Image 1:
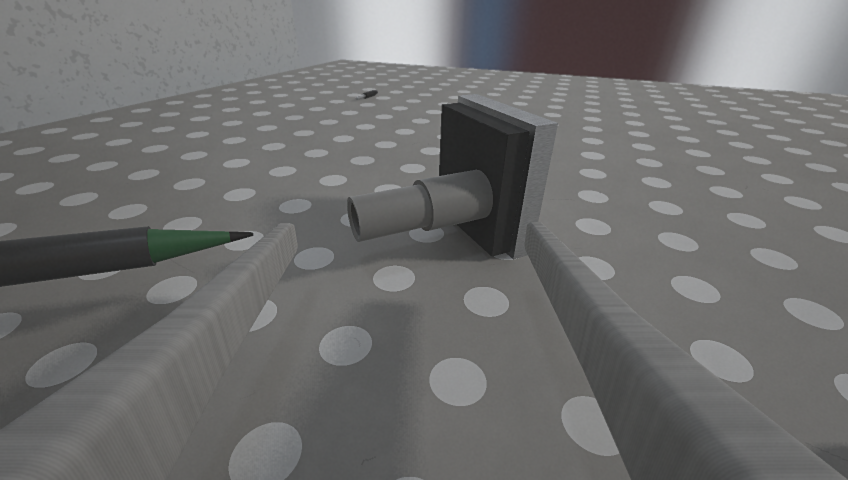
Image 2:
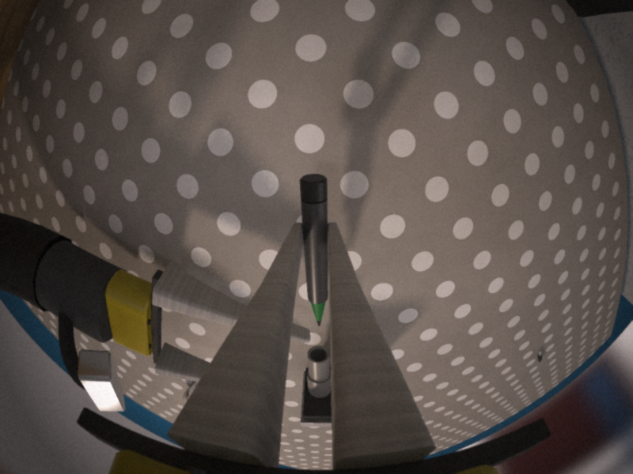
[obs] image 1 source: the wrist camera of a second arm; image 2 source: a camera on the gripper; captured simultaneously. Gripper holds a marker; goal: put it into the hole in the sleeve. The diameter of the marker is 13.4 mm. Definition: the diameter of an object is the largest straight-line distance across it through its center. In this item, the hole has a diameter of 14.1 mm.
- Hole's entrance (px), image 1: (353, 219)
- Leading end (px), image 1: (253, 234)
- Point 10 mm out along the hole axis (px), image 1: (329, 224)
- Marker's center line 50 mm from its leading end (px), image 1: (80, 254)
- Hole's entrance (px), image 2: (318, 354)
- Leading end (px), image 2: (319, 325)
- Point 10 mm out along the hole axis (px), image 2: (318, 346)
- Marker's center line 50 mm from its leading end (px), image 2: (316, 275)
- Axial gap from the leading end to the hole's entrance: 37.8 mm
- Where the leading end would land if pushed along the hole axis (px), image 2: (319, 355)
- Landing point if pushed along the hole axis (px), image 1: (352, 214)
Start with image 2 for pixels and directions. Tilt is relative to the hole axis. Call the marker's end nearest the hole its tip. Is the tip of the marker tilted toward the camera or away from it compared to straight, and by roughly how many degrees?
Away from the camera, 5.9°
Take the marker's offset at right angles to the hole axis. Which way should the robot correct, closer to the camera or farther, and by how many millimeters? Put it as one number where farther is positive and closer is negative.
+1.9 mm
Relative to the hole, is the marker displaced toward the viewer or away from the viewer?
Toward the viewer
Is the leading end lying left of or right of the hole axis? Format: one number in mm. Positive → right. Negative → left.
1.2
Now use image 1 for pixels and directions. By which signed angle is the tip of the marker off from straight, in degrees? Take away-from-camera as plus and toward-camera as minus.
+3.3°
